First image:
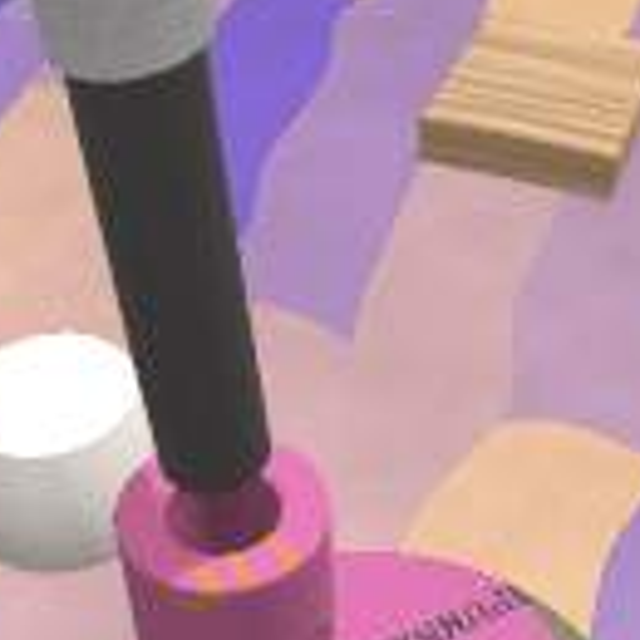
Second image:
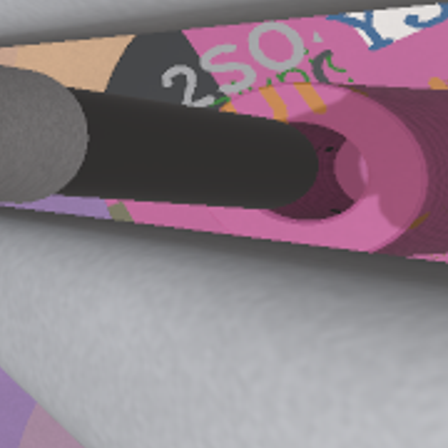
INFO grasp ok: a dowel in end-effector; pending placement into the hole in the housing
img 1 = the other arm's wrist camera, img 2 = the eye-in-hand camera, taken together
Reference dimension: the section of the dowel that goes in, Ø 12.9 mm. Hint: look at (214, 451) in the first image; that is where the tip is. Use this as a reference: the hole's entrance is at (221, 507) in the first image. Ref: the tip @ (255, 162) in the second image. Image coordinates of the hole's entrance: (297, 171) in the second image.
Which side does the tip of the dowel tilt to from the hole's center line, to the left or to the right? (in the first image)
right
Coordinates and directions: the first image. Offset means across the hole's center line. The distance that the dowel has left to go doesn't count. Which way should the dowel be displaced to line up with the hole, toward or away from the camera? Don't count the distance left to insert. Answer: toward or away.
away
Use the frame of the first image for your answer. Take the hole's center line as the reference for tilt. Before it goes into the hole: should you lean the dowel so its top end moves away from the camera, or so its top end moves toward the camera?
away
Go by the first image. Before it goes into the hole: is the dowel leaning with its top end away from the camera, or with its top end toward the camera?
toward
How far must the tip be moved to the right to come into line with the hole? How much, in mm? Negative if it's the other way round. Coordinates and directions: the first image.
0
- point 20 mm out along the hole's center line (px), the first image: (207, 381)
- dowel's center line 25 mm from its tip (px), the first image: (180, 287)
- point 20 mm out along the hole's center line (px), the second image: (215, 171)
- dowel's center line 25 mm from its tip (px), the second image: (158, 152)
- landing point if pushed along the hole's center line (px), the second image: (297, 162)
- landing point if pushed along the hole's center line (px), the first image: (221, 514)
